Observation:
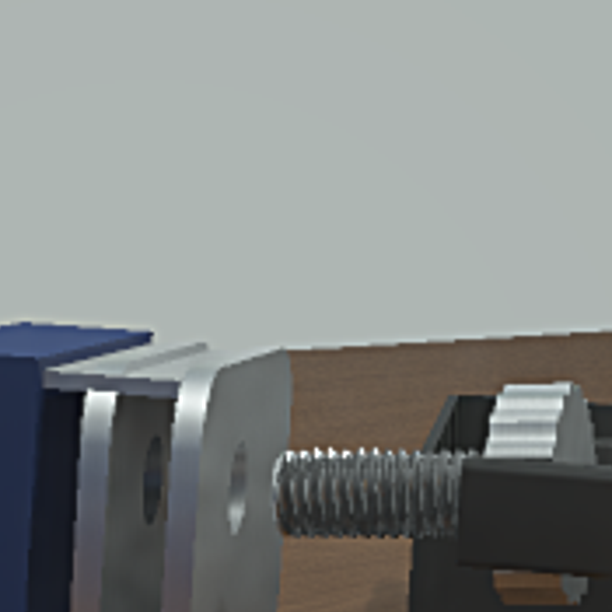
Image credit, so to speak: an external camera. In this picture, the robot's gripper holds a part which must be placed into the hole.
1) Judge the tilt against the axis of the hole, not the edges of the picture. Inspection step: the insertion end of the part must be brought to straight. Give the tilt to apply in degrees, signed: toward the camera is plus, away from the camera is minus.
8°

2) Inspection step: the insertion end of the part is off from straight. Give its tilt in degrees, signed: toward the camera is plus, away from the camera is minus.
-8°

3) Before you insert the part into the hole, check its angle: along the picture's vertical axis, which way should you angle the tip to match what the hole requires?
Up

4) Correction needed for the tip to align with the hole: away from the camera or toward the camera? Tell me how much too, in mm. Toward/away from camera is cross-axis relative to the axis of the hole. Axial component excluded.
Unclear from this view: somewhere between 4 mm away and 19 mm away. A closer look or another angle would help.
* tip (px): (283, 494)
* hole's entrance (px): (238, 486)
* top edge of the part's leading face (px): (283, 453)
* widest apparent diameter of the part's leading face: 81 px
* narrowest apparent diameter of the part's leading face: 24 px
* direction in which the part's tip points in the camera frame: [-0.94, 0.00, 0.34]
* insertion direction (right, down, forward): [-0.98, -0.08, 0.21]
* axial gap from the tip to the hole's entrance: 10 mm
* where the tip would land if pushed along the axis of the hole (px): (231, 489)
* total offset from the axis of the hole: 7 mm
